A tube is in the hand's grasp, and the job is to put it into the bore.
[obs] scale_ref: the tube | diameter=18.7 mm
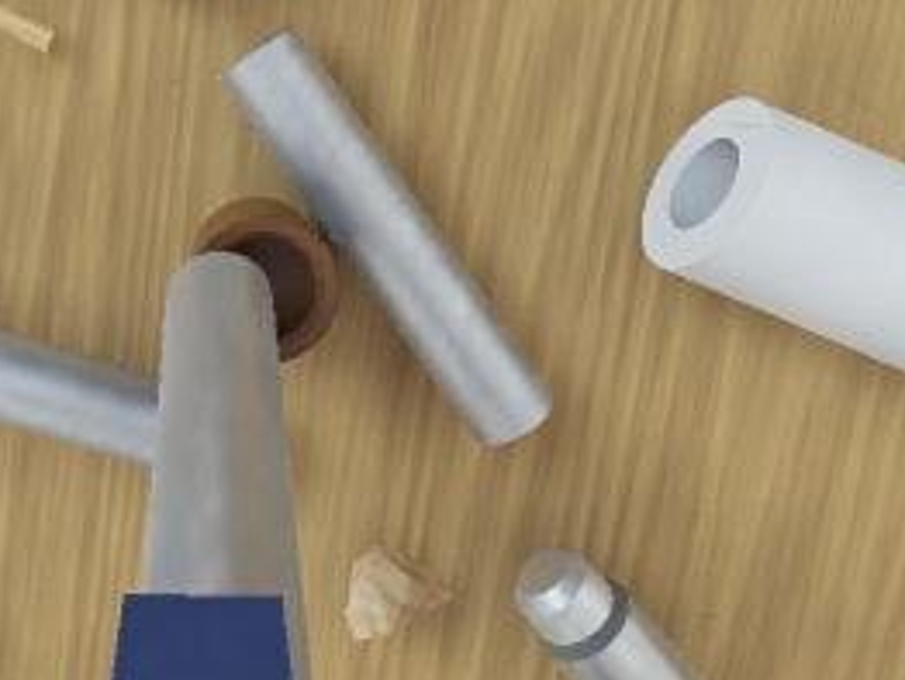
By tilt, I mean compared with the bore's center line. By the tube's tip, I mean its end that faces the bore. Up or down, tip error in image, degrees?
Up 21°
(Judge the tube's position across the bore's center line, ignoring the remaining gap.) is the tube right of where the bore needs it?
no
